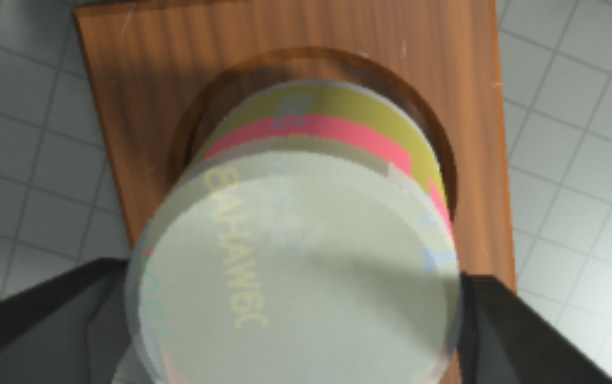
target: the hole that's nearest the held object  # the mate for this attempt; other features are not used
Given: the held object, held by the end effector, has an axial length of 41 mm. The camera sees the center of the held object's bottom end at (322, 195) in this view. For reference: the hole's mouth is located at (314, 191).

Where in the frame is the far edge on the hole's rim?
(288, 306)

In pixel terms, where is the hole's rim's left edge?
(181, 161)

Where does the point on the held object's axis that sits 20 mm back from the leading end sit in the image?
(311, 245)

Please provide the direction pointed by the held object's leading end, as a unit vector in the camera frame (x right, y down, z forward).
[-0.08, -0.35, 0.93]

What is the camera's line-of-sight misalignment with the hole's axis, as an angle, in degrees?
20

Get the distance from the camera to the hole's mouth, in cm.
13.3 cm

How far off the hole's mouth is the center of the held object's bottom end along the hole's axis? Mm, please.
0.2 mm

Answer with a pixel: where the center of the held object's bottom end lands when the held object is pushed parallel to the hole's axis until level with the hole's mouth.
(322, 194)

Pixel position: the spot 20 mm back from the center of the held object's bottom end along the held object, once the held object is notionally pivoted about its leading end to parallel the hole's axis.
(311, 245)

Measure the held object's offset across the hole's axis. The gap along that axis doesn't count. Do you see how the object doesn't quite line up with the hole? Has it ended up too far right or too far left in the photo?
It's ended up too far right.

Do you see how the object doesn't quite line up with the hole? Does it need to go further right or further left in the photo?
It needs to go further left.
